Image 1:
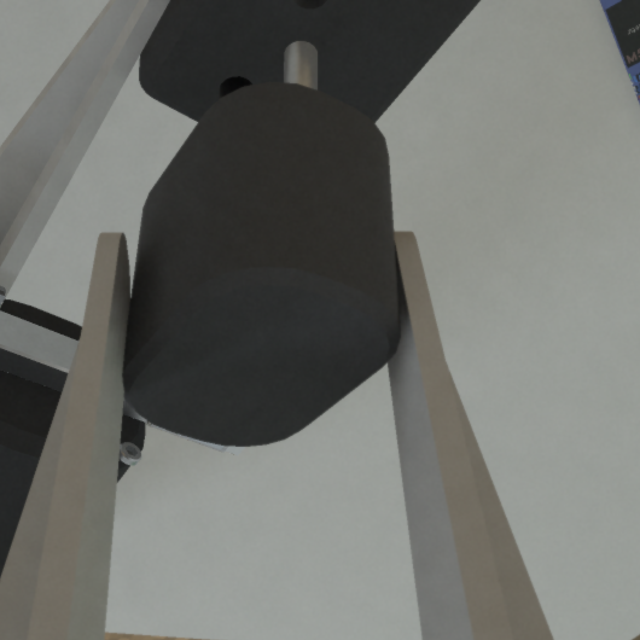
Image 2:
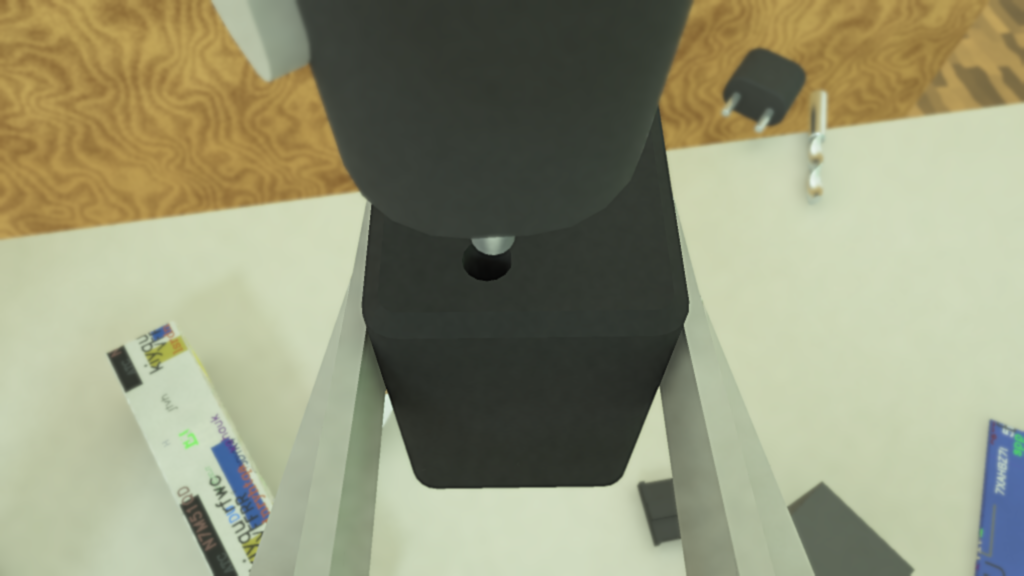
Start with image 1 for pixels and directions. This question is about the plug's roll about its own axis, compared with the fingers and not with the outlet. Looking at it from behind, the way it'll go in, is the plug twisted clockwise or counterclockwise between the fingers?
clockwise
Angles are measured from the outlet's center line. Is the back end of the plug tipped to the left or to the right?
left
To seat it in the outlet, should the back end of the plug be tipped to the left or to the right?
right
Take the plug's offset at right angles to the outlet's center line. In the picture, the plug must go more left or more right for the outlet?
More right
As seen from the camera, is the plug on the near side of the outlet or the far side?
far
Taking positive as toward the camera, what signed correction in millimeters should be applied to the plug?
+2.6 mm
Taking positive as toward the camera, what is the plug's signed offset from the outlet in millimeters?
-2.6 mm
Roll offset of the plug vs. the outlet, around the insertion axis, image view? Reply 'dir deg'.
ccw 4
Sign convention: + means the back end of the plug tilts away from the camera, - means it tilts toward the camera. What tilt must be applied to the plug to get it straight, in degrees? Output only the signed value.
-8
